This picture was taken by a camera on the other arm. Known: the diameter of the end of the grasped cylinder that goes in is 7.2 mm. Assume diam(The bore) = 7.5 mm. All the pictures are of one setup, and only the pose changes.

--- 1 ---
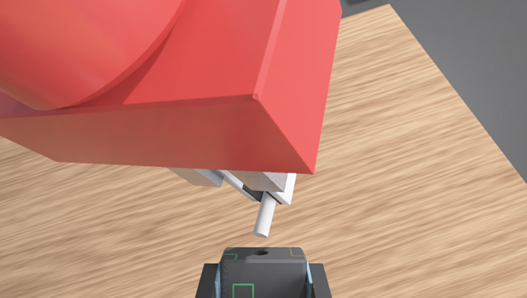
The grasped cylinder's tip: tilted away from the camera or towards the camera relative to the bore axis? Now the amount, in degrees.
30° towards

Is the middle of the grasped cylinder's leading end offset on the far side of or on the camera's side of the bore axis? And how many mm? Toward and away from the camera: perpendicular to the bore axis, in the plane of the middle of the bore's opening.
0 mm

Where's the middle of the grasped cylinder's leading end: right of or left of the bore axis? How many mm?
0 mm

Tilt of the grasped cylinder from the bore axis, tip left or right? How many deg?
14° left

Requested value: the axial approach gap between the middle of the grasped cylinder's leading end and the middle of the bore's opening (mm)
8

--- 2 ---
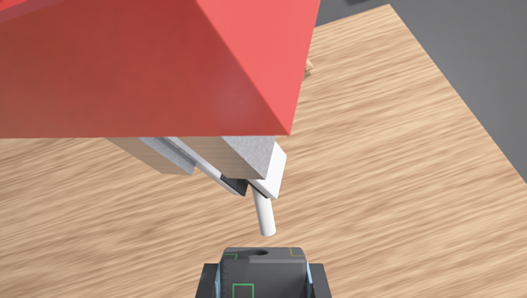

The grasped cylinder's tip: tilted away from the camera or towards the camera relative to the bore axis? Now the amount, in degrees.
19° away

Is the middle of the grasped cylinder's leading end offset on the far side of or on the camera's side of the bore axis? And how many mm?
0 mm

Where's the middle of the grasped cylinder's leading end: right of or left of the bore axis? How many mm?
4 mm right

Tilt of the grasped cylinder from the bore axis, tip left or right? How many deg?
9° right

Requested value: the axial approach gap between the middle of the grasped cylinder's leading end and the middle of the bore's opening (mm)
10

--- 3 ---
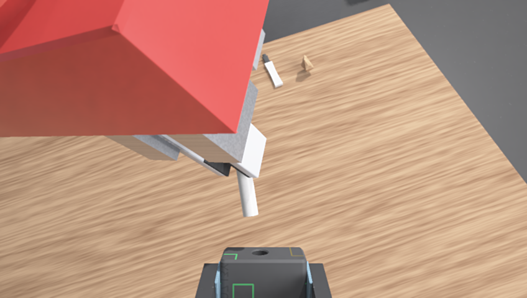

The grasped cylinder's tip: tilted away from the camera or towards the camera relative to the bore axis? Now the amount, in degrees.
5° towards

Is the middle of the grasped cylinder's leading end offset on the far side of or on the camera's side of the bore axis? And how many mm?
3 mm to the far side

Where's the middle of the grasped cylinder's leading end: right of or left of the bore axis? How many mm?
4 mm left

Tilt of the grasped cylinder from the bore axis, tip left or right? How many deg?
9° right

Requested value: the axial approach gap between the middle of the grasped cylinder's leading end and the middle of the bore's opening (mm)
17

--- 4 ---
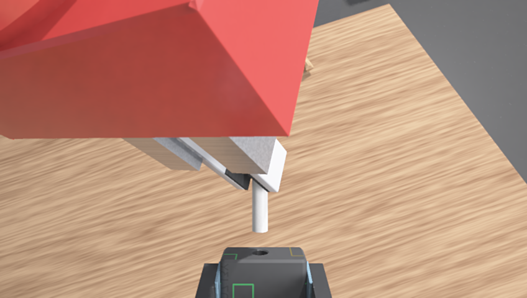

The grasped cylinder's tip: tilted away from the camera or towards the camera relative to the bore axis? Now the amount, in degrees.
0°

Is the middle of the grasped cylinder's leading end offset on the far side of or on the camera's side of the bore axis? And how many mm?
0 mm

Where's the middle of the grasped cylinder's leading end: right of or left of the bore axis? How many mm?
0 mm

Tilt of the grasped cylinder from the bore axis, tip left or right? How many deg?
0°

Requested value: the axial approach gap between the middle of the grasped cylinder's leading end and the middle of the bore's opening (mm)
10

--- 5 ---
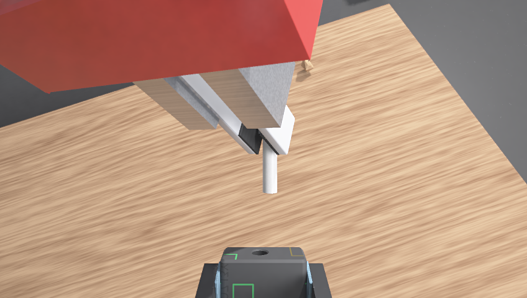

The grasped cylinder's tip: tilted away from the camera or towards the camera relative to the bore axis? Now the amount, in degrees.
0°

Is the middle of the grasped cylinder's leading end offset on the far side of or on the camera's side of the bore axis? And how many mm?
10 mm to the far side

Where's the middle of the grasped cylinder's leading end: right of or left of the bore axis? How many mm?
5 mm right

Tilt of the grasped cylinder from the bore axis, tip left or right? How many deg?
0°

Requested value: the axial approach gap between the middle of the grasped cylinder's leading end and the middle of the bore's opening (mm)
26

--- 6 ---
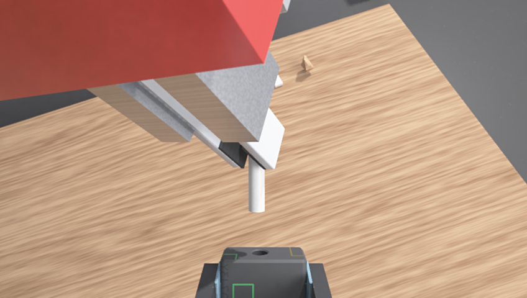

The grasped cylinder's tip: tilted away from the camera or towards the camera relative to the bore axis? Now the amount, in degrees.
0°

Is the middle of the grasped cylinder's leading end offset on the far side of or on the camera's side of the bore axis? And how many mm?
6 mm to the camera's side

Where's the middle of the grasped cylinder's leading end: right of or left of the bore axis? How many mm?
2 mm left

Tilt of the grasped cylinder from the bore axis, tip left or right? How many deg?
0°

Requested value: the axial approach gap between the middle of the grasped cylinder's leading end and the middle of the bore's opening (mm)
21

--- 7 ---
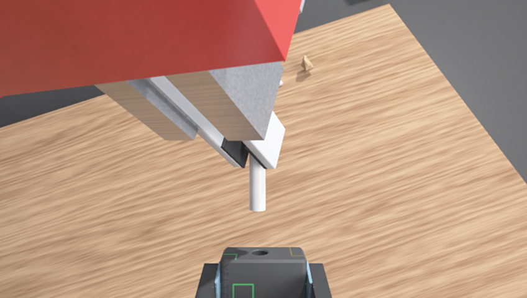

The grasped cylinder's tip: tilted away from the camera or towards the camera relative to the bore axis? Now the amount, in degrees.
0°

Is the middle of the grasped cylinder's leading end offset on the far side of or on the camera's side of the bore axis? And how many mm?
4 mm to the camera's side

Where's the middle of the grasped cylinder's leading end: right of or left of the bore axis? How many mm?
1 mm left

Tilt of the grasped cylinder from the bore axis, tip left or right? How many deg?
0°

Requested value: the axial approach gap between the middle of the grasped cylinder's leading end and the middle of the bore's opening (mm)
21

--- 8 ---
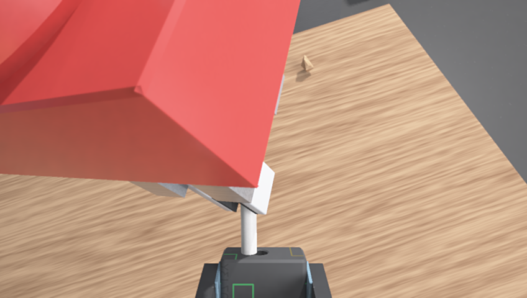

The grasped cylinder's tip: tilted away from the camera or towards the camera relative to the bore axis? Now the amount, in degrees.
0°

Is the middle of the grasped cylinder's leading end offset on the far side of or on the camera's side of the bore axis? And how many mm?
1 mm to the camera's side

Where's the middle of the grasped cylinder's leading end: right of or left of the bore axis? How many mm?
5 mm left

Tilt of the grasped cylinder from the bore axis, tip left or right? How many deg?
1° right

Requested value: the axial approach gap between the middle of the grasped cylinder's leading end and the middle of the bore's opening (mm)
0
